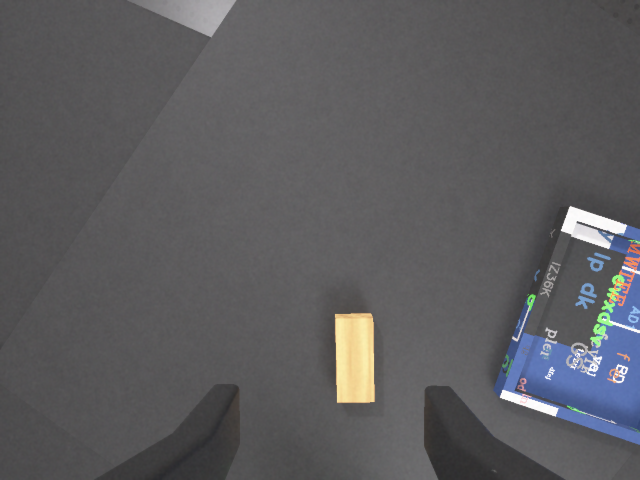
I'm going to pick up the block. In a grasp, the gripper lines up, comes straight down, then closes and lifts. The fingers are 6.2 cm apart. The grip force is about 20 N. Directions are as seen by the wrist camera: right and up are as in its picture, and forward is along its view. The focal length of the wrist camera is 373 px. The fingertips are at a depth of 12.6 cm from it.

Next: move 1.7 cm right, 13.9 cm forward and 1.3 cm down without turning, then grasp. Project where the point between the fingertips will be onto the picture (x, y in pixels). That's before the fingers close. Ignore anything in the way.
(349, 342)

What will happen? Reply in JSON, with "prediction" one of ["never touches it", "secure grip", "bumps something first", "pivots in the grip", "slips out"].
{"prediction": "secure grip"}

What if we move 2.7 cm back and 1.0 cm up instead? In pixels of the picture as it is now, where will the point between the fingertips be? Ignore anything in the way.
(334, 429)

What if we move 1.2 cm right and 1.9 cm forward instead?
(361, 394)
